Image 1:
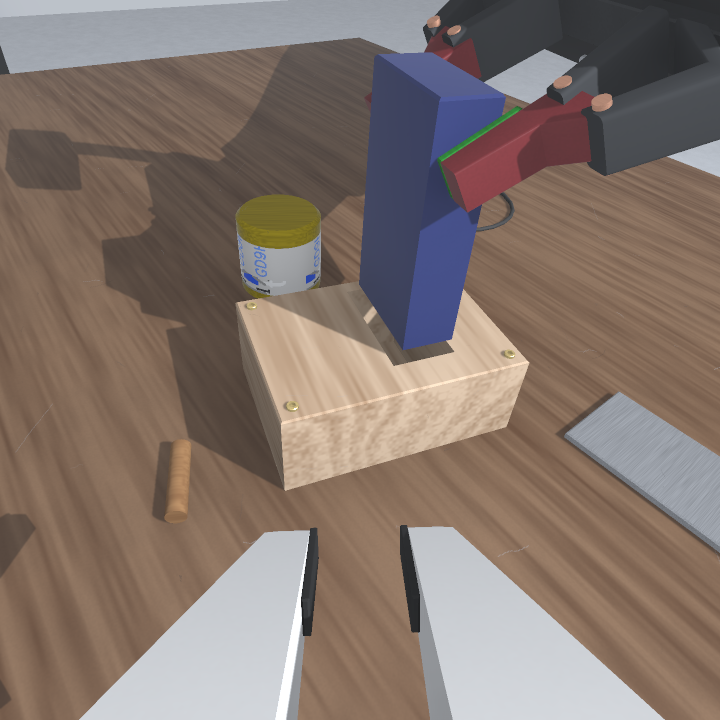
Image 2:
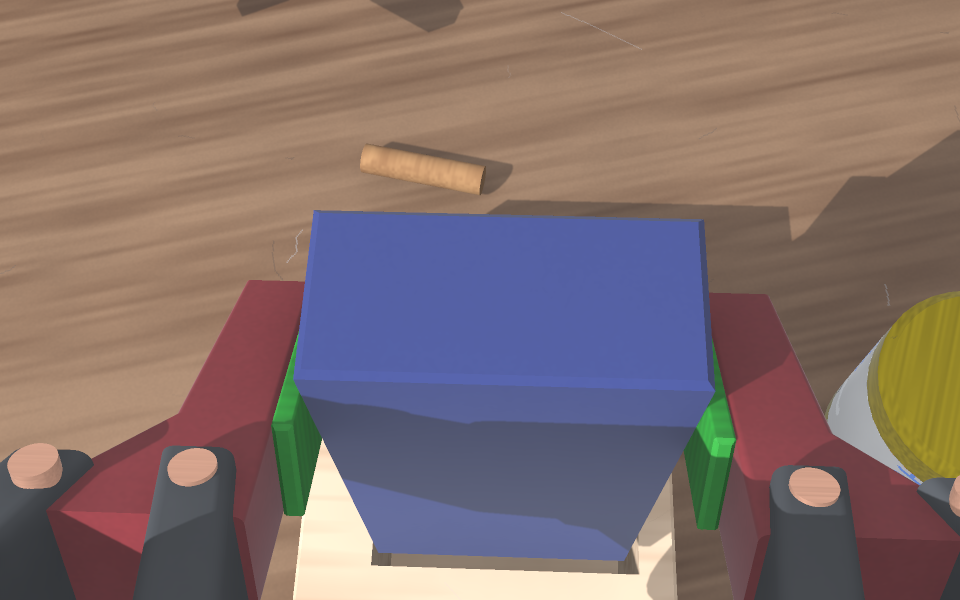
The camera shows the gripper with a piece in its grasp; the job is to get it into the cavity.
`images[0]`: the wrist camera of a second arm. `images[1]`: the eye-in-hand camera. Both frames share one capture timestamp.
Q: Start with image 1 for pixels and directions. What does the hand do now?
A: It's lined up and straight, so guide it straight in.
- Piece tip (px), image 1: (402, 312)
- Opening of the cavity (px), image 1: (397, 320)
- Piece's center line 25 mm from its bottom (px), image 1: (410, 256)
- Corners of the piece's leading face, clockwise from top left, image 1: (361, 286), (401, 279), (448, 340), (403, 350)
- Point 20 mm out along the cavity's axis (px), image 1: (403, 277)
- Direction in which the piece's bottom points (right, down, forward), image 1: [-0.06, 0.74, 0.67]
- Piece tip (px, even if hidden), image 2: (502, 501)
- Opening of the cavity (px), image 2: (506, 500)
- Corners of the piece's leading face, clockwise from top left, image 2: (391, 448), (616, 455), (618, 557), (383, 549)
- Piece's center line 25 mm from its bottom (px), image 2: (502, 460)
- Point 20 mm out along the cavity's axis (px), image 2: (507, 470)
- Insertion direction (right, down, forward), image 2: [0.01, 0.43, 0.90]
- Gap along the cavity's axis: 4.3 mm
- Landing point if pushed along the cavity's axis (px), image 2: (502, 507)
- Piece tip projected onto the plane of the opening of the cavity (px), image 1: (401, 320)

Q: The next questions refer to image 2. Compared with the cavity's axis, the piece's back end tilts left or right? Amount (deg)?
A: 0°
